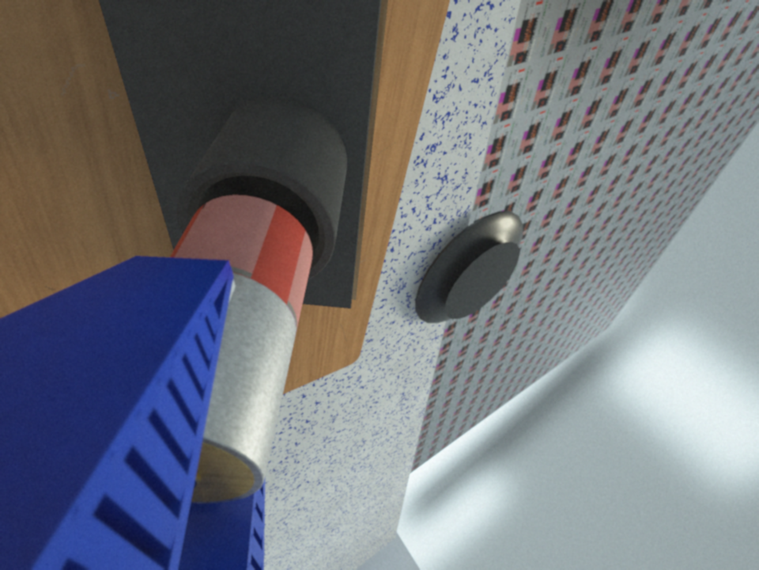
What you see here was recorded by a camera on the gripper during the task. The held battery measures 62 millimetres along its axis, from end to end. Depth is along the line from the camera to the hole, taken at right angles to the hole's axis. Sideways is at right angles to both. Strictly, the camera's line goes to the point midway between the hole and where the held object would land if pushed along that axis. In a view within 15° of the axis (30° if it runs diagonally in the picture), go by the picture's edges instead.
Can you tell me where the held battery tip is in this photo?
[252, 246]

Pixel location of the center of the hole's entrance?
[257, 233]

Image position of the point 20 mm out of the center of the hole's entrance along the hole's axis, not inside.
[239, 282]

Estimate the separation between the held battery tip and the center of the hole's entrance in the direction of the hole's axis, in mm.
6.0 mm

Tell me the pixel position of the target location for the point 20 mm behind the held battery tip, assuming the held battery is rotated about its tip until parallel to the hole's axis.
[232, 298]

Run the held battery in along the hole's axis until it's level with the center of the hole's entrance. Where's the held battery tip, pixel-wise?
[257, 232]
